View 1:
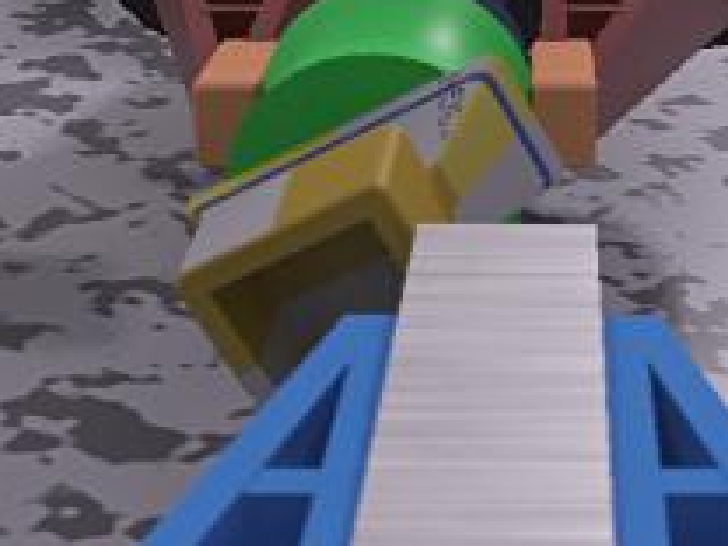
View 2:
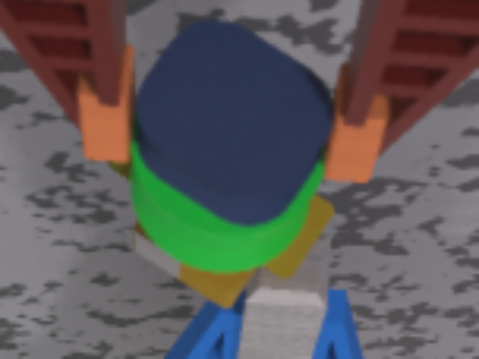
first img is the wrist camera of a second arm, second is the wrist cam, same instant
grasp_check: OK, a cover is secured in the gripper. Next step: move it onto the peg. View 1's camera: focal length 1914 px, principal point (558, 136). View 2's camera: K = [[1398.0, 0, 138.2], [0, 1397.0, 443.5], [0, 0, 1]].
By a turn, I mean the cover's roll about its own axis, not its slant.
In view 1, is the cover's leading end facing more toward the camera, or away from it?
toward
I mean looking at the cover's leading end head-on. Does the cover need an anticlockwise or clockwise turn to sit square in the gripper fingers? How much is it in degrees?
clockwise, 28°
